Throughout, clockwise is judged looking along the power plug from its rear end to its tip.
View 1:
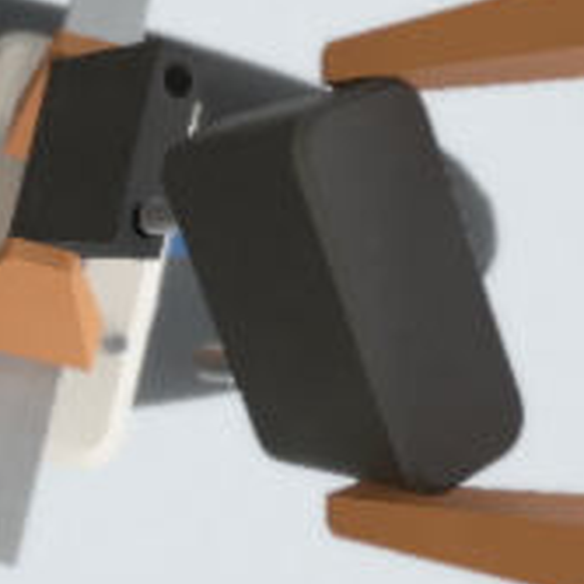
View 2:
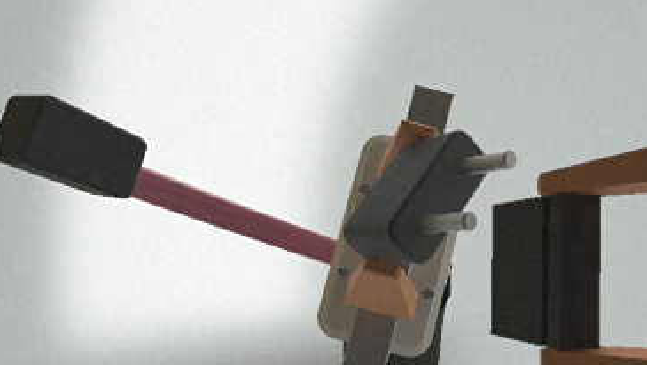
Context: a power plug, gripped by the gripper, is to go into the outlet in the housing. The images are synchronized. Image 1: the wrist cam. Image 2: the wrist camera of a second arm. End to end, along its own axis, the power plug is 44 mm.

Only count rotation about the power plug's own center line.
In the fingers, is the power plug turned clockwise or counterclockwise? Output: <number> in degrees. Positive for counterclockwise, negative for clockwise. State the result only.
22
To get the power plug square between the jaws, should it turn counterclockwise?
No
